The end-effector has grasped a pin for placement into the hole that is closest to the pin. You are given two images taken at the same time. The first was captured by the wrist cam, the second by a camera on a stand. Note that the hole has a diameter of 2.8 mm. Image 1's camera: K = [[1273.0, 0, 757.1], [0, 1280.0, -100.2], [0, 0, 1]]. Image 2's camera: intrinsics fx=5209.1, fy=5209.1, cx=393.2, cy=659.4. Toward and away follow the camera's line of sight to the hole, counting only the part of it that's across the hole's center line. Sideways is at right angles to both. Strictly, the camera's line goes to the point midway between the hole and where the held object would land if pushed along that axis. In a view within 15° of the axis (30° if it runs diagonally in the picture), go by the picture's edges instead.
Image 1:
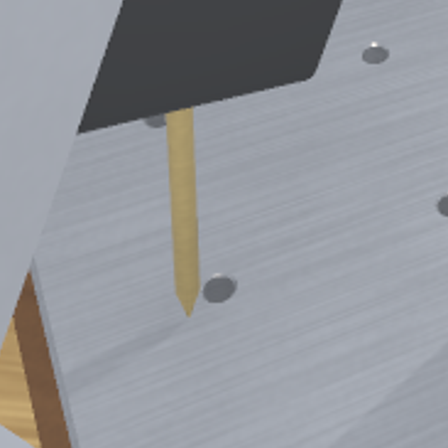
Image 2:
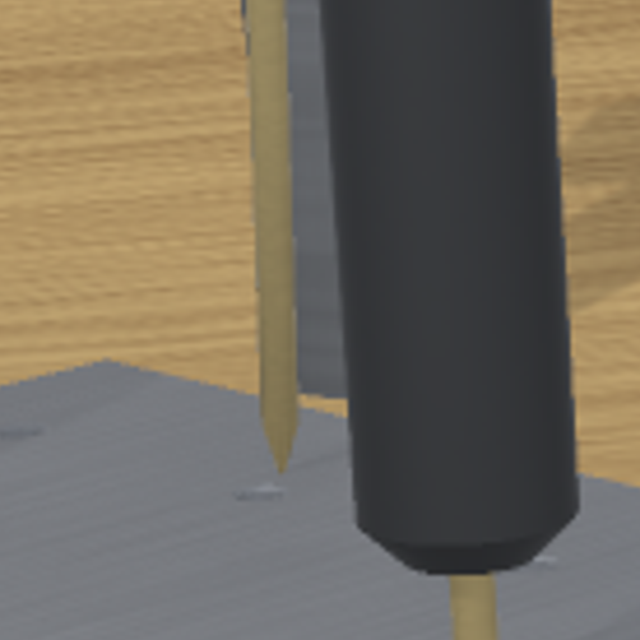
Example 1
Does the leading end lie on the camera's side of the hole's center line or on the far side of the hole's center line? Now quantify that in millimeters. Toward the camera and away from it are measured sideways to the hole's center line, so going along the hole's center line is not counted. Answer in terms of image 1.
Camera's side, 2.2 mm

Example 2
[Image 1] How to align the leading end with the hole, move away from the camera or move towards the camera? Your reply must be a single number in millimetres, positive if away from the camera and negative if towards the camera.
2.2

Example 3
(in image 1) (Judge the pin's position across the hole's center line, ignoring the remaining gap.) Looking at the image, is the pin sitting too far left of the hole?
Yes

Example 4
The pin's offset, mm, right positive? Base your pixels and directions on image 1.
-2.8 mm

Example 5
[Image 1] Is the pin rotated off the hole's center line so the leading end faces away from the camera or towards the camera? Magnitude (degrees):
Towards, 13 degrees

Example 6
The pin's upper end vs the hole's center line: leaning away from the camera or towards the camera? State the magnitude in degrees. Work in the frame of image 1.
Away, 13 degrees

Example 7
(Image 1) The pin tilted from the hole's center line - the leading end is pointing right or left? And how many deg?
Left, 5 degrees
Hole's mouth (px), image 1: [218, 287]
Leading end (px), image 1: [188, 315]
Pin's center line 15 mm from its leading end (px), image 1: [182, 181]
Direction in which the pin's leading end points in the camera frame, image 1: [-0.15, 0.90, 0.42]
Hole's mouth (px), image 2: [260, 493]
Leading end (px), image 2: [281, 472]
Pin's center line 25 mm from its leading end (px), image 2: [267, 56]
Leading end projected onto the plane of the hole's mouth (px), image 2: [282, 476]
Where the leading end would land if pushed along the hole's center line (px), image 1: [189, 316]

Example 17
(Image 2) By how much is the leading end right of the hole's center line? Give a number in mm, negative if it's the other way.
1.3

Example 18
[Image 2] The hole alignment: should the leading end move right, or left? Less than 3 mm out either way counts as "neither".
neither

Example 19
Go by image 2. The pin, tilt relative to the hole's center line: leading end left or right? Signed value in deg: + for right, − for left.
-2
